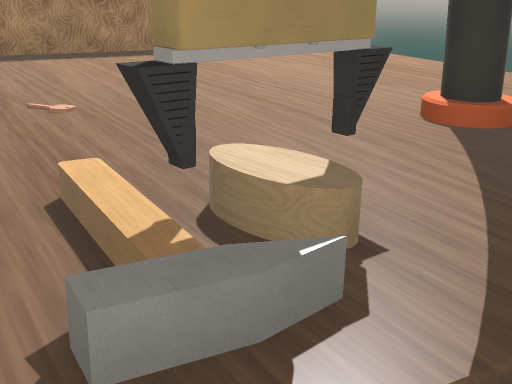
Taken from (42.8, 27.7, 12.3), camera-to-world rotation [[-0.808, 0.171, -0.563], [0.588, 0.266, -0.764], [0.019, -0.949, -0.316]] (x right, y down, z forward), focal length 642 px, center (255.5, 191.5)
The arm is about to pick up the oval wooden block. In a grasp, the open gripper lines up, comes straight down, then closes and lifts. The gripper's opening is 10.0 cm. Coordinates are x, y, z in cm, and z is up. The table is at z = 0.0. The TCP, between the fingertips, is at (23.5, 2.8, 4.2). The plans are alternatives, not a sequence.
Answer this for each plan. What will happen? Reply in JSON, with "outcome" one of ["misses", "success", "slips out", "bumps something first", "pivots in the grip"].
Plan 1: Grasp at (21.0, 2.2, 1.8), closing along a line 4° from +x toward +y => {"outcome": "success"}
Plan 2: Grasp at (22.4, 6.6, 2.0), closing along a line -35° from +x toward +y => {"outcome": "slips out"}
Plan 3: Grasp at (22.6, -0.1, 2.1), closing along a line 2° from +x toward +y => {"outcome": "success"}
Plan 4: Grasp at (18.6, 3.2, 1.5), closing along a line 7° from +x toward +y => {"outcome": "bumps something first"}
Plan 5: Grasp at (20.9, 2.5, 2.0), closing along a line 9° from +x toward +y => {"outcome": "success"}
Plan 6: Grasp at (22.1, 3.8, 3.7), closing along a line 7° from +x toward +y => {"outcome": "misses"}
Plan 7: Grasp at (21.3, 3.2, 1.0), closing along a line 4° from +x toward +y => {"outcome": "success"}
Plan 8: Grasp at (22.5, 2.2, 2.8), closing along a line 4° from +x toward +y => {"outcome": "success"}
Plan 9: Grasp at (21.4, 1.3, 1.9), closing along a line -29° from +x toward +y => {"outcome": "success"}
